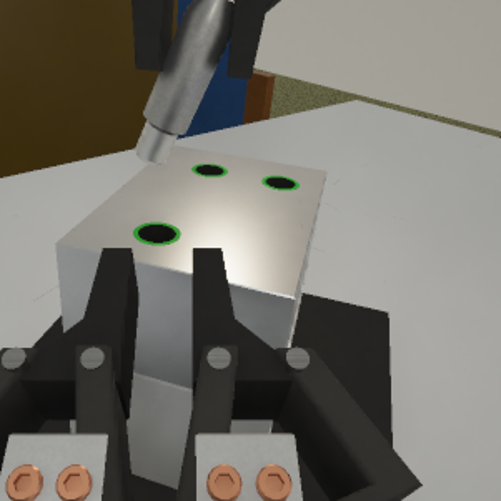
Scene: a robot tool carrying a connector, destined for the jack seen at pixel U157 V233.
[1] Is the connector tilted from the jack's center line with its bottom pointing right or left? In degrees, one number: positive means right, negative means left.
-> -21.1
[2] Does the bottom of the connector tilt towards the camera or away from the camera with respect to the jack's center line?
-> Away
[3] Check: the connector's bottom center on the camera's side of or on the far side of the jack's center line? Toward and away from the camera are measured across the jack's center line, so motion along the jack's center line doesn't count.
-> Far side
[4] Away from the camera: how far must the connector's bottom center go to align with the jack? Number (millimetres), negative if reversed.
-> -26.0
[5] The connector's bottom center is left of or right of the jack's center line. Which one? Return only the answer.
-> Left
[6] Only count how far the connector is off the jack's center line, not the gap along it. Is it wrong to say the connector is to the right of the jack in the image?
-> Yes
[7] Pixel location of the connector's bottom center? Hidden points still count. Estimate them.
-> (148, 159)
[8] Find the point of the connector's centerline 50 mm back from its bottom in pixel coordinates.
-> (213, 10)
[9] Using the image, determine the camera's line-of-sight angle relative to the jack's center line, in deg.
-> 61.0 degrees
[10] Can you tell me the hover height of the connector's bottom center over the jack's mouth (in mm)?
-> 14.1 mm
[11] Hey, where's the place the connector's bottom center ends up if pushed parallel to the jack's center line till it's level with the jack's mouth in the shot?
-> (148, 197)
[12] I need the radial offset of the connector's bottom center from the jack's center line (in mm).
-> 26.2 mm
